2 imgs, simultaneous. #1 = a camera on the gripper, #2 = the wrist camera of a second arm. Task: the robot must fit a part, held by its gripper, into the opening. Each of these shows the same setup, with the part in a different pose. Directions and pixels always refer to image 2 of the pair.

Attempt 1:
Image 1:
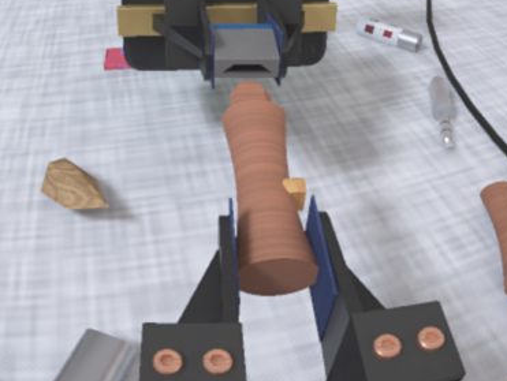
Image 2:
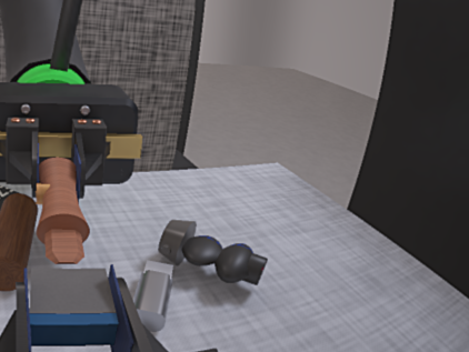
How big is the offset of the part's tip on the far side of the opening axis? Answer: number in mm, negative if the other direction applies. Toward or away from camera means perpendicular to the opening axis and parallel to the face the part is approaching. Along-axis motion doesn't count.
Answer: 0.0
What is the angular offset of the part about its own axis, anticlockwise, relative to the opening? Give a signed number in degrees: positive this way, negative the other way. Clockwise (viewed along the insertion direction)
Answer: 0
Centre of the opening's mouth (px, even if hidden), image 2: [67, 278]
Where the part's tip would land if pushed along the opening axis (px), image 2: [67, 278]
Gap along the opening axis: 8.5 mm

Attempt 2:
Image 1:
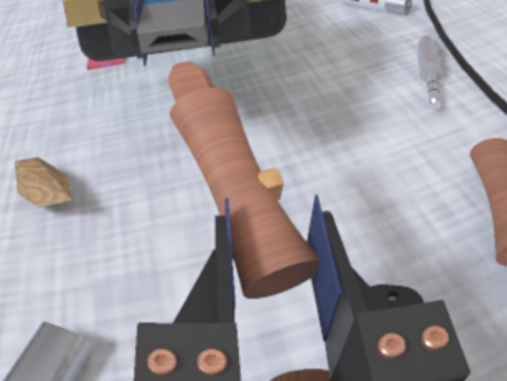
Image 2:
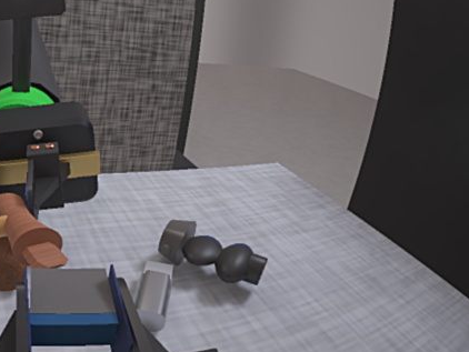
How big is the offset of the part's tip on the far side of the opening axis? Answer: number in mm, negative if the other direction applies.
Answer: +2.8
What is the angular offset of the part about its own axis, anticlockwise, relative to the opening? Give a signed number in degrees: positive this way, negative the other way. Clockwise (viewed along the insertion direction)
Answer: -8
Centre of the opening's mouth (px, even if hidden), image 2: [67, 278]
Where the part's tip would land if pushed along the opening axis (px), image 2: [56, 286]
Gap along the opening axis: 10.8 mm

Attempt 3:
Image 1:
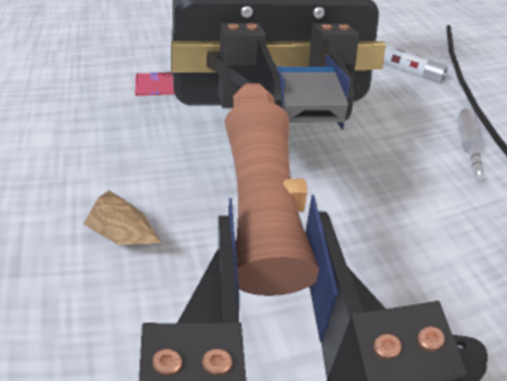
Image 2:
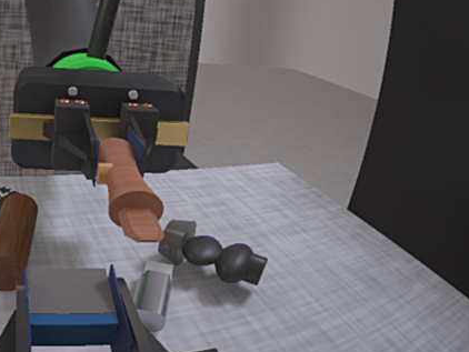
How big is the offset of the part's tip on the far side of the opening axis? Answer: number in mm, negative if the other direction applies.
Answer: -5.3
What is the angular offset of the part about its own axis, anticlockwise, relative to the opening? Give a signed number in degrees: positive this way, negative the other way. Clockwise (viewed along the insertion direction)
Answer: +2
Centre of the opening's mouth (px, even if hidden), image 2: [67, 278]
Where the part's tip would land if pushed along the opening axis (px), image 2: [149, 242]
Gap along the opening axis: 0.8 mm

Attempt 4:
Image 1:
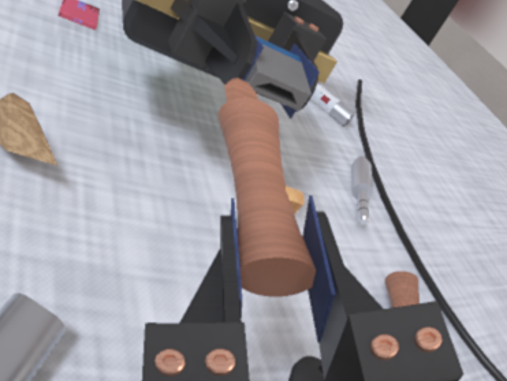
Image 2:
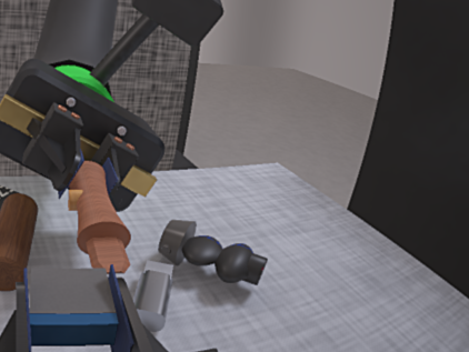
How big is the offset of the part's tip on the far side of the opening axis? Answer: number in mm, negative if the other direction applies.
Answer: +3.7
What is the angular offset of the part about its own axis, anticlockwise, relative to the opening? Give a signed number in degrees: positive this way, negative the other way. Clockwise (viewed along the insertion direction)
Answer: -1
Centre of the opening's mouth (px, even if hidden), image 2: [67, 278]
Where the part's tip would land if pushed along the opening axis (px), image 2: [115, 278]
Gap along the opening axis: 3.3 mm
